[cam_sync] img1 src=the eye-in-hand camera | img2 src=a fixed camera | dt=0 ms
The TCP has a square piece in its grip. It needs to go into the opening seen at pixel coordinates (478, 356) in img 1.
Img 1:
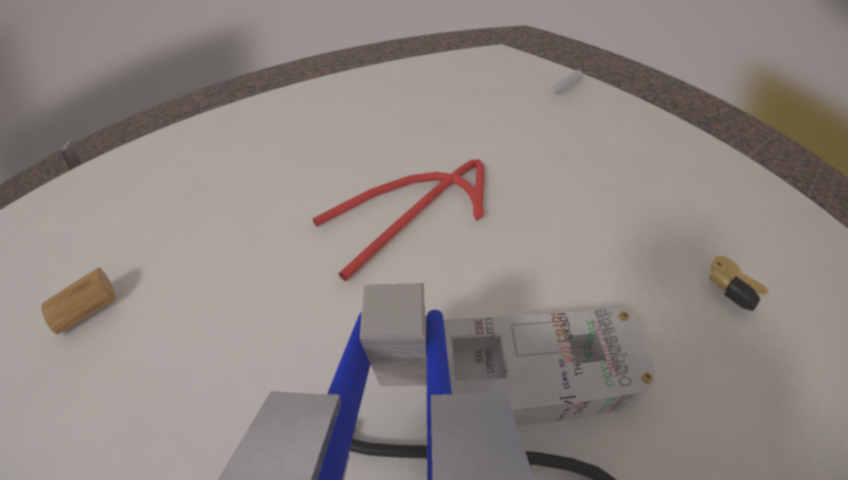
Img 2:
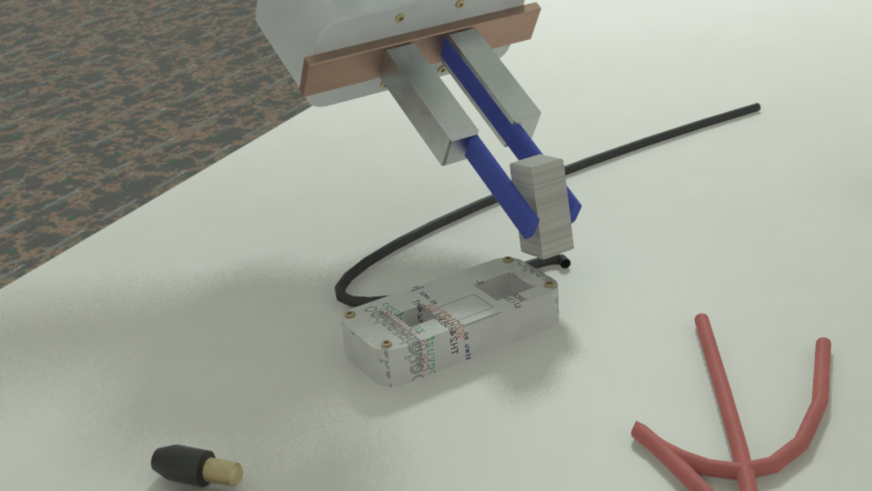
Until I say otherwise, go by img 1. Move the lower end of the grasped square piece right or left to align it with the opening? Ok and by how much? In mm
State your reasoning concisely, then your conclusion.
Tip at (404, 364), opening at (478, 356)
Gap along the axis ≈ 5.6 mm
Pushed straight in, it lands at (405, 371)
Its miss has a component of 73.4 px left
Scale that way ≈ 2.59 px/mm
Offset = 73.4 / 2.59 = 28.3 mm
Final answer: Right, 28.3 mm

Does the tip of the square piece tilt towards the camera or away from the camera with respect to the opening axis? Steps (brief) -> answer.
Tip at (404, 364)
30 mm back along its center line: (396, 329)
If it were straight, that would be at (397, 316)
The difference has a component of 12.6 px towards the camera
At about 2.63 px/mm, that's 12.6 / 2.63 = 4.8 mm
Its top leans asin(4.8 / 30) = 9° that way, so its tip points away from the camera
Final answer: Away

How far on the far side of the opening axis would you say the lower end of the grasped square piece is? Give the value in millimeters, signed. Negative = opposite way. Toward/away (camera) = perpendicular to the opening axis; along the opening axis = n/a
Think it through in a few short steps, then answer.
Img 1: tip at (404, 364), opening at (478, 356)
Img 2: tip at (547, 251), opening at (503, 284)
Let g be the gap along the axis, d the offset away from img 1's camera, and s the offset to the right in img 1
s ≈ -28.3 mm
In img 1 it looks -7.3 mm out along the axis: 0.52 g + 0.84 d + 0.15 s = -7.3
In img 2 it looks 14.3 mm out along the axis: 0.89 g - 0.4 d - 0.23 s = 14.3
Solving: g = 5.6 mm, d = -7.1 mm
Final answer: -7.1

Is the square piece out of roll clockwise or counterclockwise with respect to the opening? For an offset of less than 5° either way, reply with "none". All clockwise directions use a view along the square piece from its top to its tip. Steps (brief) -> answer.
Across its tip, its midline runs from (382, 364) to (425, 363)
Matched to the opening, that would run from (382, 364) to (425, 363)
So it's rolled about 0°
Final answer: none
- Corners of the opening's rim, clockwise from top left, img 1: (452, 337), (500, 334), (507, 377), (455, 380)
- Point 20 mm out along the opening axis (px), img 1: (483, 327)
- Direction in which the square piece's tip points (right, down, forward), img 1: [0.03, 0.63, 0.78]
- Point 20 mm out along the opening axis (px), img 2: (501, 244)
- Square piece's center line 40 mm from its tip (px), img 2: (536, 167)
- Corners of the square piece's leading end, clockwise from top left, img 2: (523, 252), (551, 243), (572, 249), (543, 259)
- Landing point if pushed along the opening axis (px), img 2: (548, 262)

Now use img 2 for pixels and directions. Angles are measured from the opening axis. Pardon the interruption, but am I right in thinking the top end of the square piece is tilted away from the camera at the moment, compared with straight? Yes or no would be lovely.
Yes

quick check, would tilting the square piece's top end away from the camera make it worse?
yes
